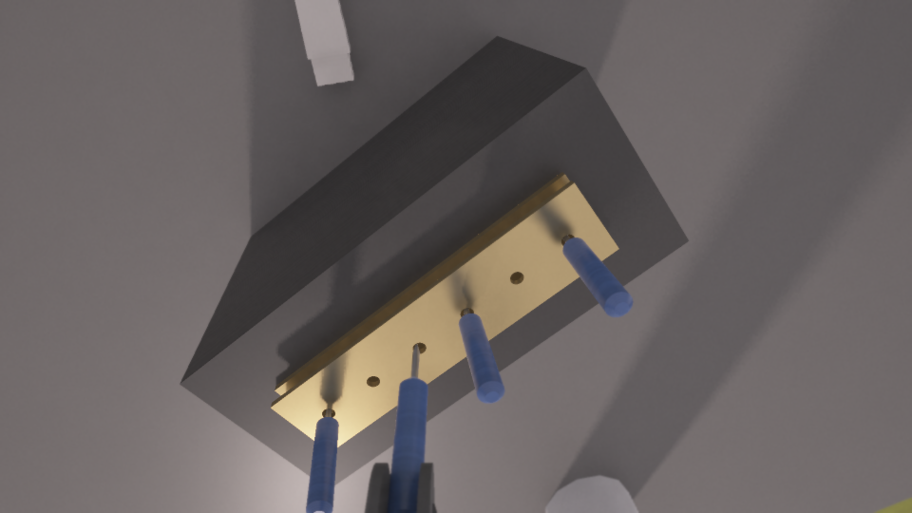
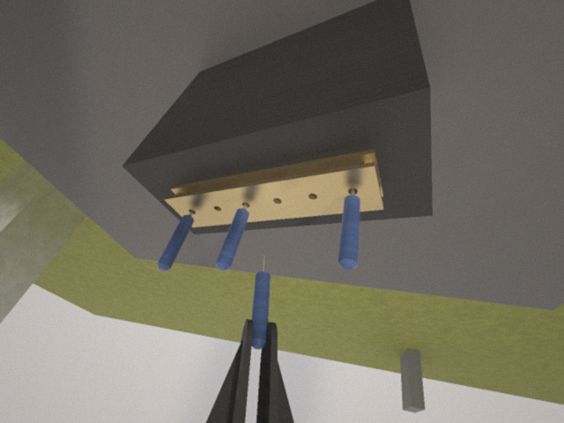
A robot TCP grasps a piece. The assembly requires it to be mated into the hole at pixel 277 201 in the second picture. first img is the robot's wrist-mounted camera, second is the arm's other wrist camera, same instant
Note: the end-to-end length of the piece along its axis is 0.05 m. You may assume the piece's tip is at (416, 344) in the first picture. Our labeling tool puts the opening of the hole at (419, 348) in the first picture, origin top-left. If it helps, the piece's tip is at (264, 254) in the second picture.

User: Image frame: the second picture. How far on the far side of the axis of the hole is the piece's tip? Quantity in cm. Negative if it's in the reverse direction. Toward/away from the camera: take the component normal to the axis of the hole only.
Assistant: 1.89

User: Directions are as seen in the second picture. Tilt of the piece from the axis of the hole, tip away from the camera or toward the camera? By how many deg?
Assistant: away, 14.2°

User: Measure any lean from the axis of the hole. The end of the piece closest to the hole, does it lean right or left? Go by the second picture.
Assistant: It leans left.

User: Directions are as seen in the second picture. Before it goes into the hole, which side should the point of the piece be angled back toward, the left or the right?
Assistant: It should be angled back toward the right.
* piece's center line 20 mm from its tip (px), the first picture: (412, 404)
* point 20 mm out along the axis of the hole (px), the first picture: (424, 386)
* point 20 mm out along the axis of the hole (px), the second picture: (268, 230)
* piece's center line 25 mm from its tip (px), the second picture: (261, 293)
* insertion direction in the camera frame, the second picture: [0.20, -0.78, 0.60]
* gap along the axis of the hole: 2.38 cm
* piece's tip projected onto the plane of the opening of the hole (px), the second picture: (274, 220)
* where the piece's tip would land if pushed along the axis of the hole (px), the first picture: (411, 301)

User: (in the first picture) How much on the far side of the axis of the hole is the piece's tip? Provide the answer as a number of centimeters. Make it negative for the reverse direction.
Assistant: -1.89

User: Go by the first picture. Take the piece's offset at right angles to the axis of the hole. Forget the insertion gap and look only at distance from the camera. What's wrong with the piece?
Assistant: Too close to the camera.
